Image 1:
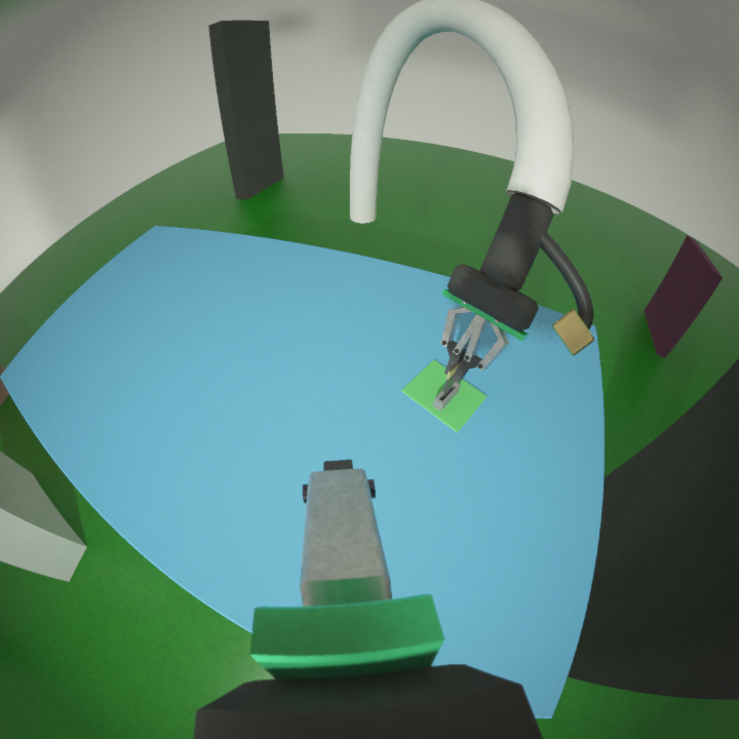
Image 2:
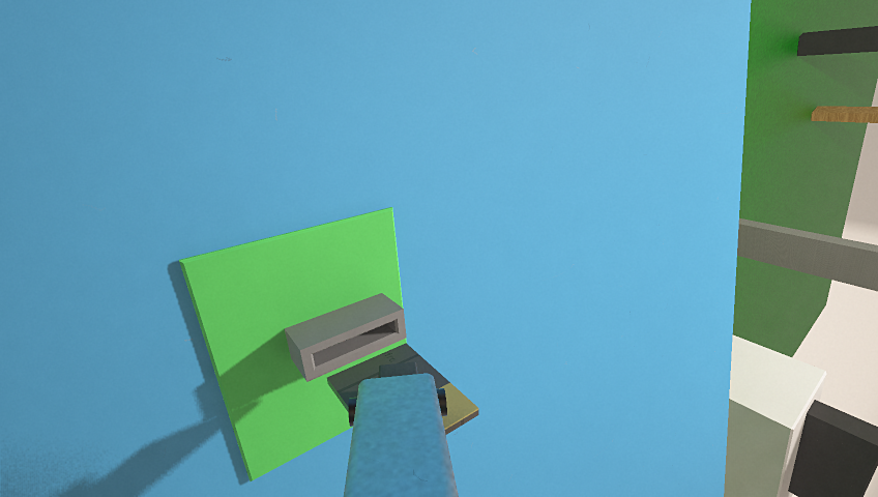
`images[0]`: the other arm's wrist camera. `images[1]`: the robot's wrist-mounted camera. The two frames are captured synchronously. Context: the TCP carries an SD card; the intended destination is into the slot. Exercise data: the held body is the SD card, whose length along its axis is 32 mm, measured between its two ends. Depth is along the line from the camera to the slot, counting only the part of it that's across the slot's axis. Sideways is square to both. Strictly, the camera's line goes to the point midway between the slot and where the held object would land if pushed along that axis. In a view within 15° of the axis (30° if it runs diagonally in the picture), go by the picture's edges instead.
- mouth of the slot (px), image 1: (448, 391)
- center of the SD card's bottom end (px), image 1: (450, 385)
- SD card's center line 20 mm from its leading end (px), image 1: (454, 373)
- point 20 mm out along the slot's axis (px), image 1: (452, 380)
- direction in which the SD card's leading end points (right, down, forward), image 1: [0.02, 0.64, 0.77]
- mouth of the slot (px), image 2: (357, 343)
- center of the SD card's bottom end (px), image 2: (368, 361)
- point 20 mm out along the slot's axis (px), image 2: (392, 378)
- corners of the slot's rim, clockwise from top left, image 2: (313, 355), (395, 321), (397, 333), (316, 368)
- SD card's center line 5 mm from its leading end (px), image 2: (377, 371)
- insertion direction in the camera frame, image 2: [-0.59, -0.28, 0.76]
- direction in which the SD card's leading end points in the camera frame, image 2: [-0.59, -0.31, 0.75]
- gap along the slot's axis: 9.8 mm
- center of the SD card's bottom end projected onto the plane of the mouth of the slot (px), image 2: (353, 345)
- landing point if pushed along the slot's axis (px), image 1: (448, 390)

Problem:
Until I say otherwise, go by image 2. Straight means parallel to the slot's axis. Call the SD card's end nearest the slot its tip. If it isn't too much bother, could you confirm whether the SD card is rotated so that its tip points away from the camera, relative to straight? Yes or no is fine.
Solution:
No

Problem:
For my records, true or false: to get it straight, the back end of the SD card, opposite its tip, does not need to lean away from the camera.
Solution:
True

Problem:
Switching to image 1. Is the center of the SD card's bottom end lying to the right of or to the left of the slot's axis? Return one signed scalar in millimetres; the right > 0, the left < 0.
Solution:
0.5
